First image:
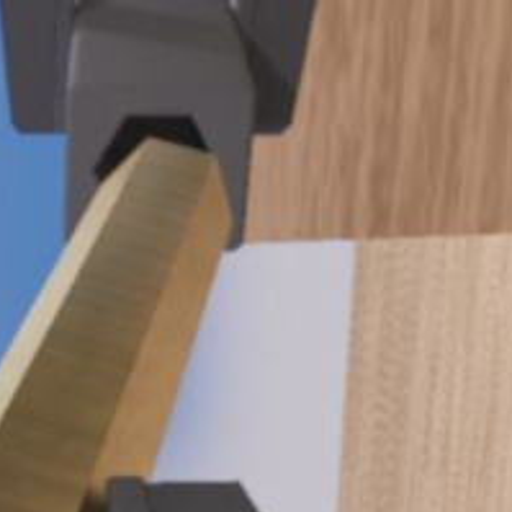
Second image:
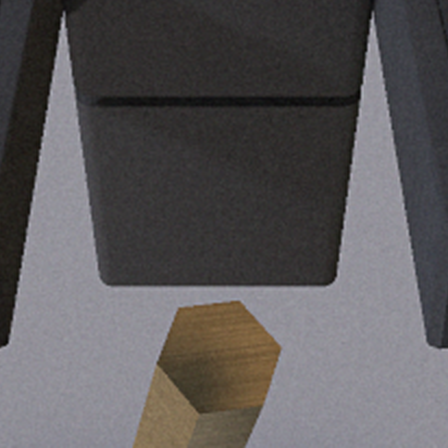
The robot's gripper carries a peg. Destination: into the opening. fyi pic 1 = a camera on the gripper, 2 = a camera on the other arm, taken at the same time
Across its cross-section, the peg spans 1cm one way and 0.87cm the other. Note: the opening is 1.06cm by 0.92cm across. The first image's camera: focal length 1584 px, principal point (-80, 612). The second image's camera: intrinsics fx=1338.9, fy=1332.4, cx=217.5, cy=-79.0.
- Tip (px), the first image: (166, 204)
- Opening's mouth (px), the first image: (156, 171)
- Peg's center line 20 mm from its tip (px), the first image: (124, 300)
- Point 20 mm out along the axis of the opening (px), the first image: (162, 252)
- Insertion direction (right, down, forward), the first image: [0.10, -0.53, 0.84]
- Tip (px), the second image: (220, 355)
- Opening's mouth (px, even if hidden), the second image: (217, 195)
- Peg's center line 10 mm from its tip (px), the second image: (200, 408)
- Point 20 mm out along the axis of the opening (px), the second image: (217, 328)
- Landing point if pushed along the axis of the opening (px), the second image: (220, 235)
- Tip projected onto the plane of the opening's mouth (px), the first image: (160, 134)

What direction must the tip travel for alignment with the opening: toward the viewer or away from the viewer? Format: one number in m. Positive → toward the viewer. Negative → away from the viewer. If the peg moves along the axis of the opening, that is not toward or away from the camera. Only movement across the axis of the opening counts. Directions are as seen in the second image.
-0.0031

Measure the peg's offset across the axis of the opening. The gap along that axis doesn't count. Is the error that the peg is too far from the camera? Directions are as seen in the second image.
No

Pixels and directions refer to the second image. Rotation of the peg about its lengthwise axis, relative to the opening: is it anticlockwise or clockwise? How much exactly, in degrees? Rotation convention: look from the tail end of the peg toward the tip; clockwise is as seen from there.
12° clockwise

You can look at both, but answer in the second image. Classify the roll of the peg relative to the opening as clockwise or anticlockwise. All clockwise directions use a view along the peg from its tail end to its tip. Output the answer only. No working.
Clockwise

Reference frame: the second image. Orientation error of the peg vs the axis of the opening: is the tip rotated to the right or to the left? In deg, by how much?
9° right

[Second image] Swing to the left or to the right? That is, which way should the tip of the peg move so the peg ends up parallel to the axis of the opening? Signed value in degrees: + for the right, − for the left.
-9
